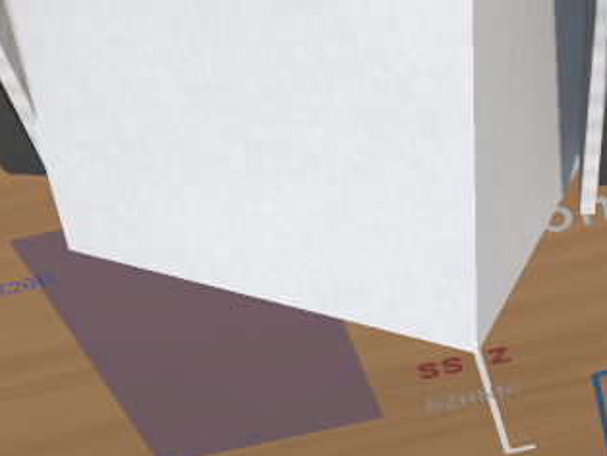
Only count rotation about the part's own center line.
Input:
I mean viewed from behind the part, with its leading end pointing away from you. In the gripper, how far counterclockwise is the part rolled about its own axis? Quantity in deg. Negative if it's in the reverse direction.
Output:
-19
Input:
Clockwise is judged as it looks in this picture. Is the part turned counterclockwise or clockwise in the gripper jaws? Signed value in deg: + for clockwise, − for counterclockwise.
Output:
19
